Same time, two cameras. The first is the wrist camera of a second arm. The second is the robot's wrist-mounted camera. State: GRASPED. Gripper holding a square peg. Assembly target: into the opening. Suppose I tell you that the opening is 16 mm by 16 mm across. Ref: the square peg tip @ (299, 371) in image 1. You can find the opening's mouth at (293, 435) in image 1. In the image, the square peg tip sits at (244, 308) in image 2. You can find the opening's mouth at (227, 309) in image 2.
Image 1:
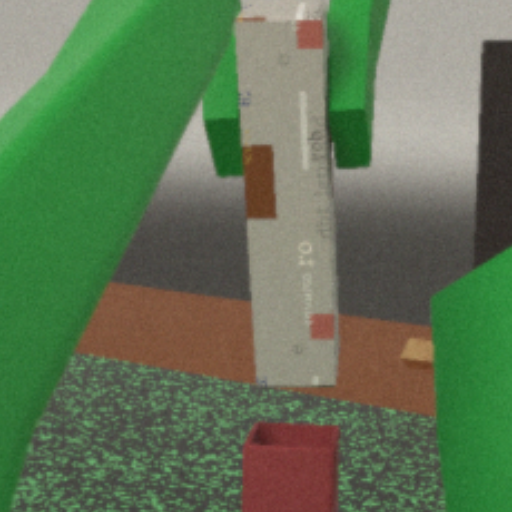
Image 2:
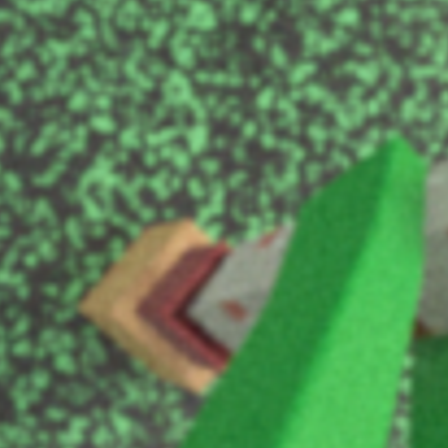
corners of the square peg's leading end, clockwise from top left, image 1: (268, 355), (335, 355), (331, 387), (261, 387)
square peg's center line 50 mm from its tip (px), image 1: (287, 138)
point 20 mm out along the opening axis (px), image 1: (295, 338)
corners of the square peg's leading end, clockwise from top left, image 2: (237, 251), (293, 303), (252, 364), (193, 312)
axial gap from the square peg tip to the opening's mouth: 13.4 mm
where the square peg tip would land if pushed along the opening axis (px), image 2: (224, 306)
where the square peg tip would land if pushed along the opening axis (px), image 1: (297, 435)

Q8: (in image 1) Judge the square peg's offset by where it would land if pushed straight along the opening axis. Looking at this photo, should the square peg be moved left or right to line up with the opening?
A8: It should be moved left.

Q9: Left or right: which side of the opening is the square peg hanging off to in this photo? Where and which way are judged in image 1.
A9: right

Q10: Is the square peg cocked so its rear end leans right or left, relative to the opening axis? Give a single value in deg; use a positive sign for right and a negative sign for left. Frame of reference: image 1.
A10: -4

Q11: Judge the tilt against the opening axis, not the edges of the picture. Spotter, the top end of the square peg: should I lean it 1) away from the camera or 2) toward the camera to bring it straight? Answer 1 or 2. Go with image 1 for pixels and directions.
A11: 1

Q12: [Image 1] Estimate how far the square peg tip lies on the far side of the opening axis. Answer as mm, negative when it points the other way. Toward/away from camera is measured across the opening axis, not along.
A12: -0.2
